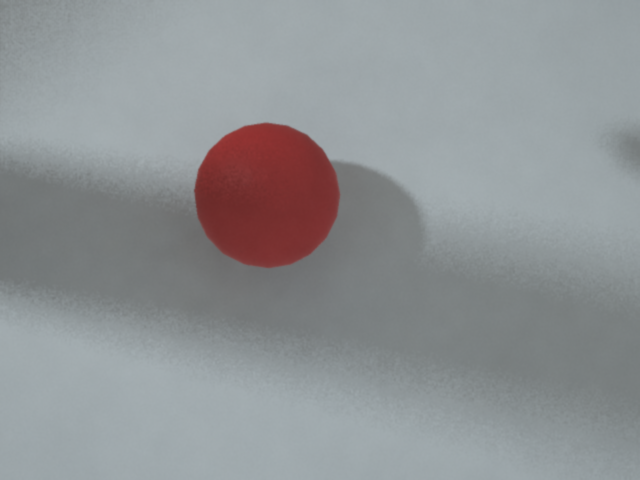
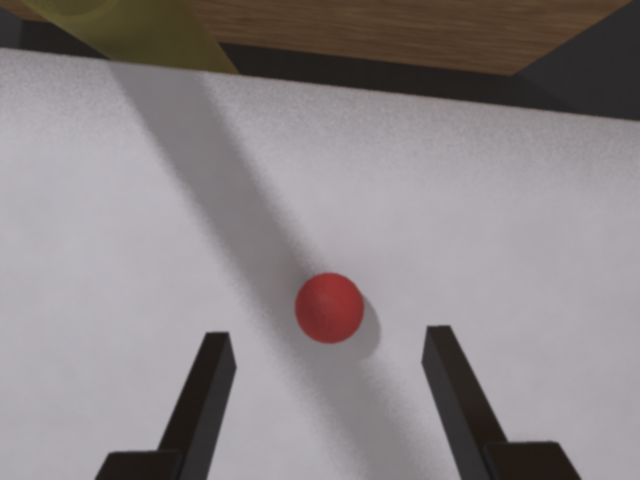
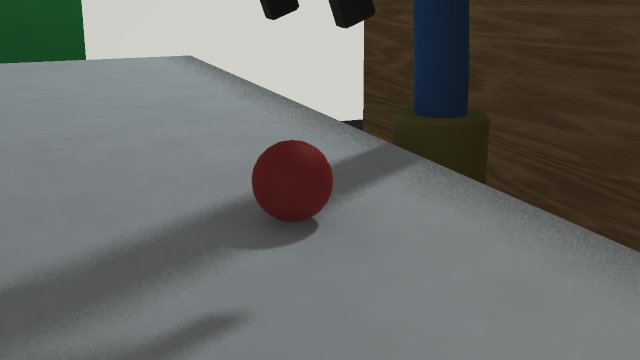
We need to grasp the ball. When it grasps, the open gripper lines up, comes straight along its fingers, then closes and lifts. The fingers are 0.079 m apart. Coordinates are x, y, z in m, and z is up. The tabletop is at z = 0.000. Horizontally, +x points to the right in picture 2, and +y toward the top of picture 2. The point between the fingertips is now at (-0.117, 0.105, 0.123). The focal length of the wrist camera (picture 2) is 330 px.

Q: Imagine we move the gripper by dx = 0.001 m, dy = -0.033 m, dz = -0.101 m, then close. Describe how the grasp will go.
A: It's held firmly, and lifts cleanly.

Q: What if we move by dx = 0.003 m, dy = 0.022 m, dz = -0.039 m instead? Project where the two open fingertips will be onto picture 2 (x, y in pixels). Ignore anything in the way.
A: (258, 273) and (408, 269)

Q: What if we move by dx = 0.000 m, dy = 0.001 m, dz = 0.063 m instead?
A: (162, 466) and (504, 458)
